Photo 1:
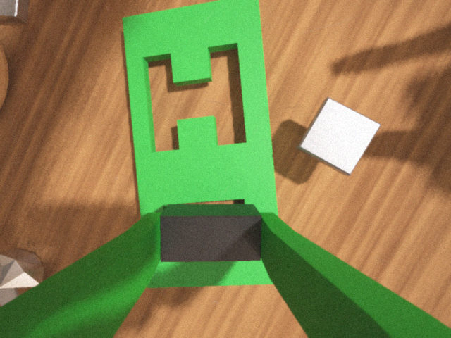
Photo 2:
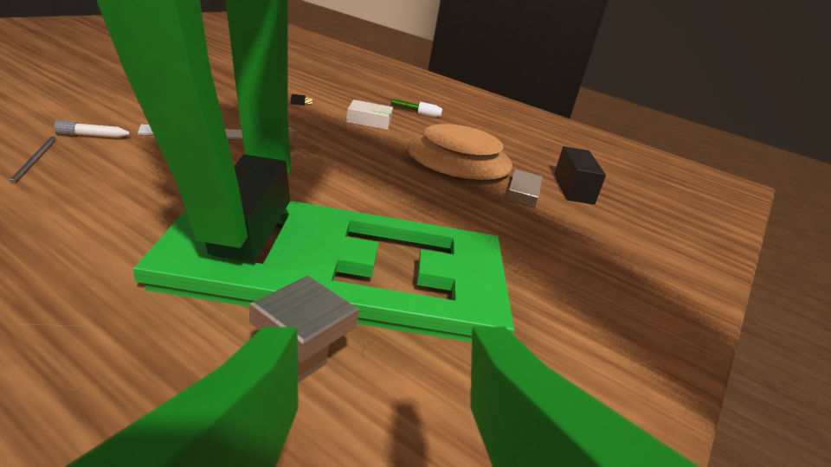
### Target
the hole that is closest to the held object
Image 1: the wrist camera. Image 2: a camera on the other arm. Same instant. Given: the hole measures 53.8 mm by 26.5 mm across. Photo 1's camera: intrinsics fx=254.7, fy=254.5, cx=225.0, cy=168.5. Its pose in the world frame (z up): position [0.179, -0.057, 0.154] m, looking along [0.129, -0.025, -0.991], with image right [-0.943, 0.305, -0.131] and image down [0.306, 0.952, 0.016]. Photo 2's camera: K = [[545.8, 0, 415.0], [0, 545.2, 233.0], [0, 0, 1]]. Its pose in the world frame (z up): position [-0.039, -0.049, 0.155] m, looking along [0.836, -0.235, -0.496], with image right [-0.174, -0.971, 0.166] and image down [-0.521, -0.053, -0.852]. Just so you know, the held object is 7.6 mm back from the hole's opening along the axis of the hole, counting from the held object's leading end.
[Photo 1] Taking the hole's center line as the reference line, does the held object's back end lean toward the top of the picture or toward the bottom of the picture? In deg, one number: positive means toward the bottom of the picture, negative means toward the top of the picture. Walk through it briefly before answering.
Leading end at (211, 222)
20 mm back along its center line: (211, 234)
If it were straight, that would be at (204, 231)
The difference has a component of 3.0 px toward the bottom of the picture
At about 1.87 px/mm, that's 3.0 / 1.87 = 1.6 mm
Its back end leans asin(1.6 / 20) = 5° that way, so its leading end points toward the top of the picture
So: 5
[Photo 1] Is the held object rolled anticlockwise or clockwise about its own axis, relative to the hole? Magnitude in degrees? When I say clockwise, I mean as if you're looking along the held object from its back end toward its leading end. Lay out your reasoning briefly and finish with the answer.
Across its leading end, its midline runs from (170, 222) to (251, 222)
Matched to the hole, that would run from (170, 227) to (251, 218)
So it's rolled about 6° clockwise
So: Clockwise, 6°
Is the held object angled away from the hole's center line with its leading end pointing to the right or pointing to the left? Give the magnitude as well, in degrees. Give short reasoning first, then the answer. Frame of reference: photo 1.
Leading end at (211, 222)
20 mm back along its center line: (211, 234)
If it were straight, that would be at (204, 231)
The difference has a component of 6.7 px to the right
At about 1.84 px/mm, that's 6.7 / 1.84 = 3.6 mm
Its back end leans asin(3.6 / 20) = 10° that way, so its leading end points to the left
So: Left, 10°
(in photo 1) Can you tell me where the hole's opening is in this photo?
(204, 222)
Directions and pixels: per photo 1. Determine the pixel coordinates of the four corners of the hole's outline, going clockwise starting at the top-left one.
(162, 204), (244, 198), (248, 240), (166, 244)
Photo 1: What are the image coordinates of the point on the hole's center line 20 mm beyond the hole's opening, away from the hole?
(197, 230)
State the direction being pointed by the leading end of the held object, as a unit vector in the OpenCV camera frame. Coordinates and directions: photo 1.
[-0.05, -0.10, 0.99]
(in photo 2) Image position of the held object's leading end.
(251, 226)
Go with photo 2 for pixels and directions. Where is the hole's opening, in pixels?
(253, 232)
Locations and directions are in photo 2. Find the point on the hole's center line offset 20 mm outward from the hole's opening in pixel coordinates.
(253, 200)
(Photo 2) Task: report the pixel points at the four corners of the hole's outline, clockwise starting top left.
(244, 206), (289, 213), (263, 263), (210, 255)
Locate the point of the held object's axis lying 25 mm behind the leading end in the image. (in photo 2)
(245, 187)
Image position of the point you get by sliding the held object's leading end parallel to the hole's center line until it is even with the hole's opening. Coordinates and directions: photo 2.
(251, 238)
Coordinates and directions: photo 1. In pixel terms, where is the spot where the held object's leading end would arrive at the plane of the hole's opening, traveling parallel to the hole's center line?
(213, 220)
